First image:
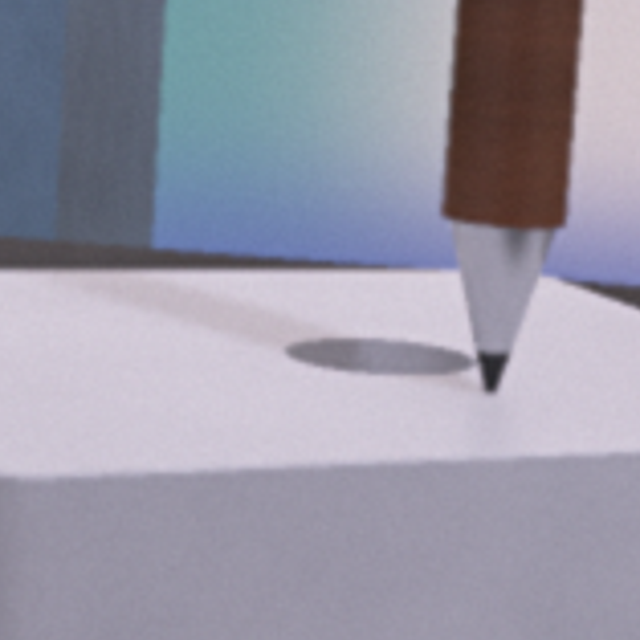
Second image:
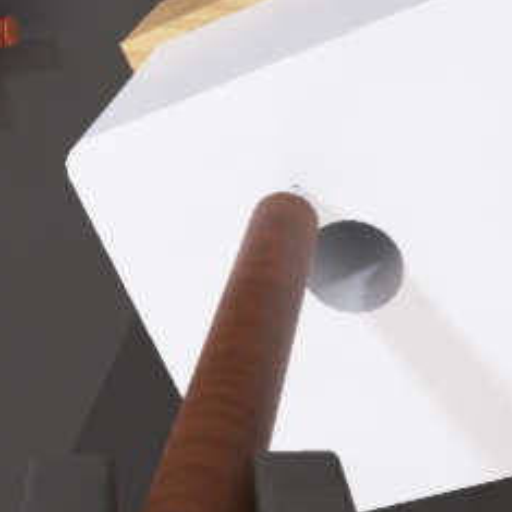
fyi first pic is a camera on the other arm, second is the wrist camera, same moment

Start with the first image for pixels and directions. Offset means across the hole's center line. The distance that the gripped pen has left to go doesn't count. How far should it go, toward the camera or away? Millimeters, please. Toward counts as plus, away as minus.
-13.8 mm

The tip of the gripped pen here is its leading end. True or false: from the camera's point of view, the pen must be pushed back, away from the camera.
True

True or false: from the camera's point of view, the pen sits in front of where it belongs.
True

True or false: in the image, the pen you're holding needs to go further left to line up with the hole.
True
